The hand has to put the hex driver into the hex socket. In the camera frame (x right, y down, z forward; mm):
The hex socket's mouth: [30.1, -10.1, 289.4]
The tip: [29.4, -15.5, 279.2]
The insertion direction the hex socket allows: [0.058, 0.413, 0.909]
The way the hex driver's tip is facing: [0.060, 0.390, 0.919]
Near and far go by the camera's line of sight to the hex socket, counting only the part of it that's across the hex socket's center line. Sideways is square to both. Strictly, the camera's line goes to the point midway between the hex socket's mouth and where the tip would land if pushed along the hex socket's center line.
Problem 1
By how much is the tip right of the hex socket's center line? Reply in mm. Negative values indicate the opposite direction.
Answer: -0.1

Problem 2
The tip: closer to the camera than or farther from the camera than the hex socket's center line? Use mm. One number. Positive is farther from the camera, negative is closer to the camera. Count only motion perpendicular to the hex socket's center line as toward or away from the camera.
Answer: 0.7

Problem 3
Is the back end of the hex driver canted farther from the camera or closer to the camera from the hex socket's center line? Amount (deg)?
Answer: 1° closer

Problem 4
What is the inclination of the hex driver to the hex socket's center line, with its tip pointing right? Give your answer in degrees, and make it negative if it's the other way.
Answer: 0
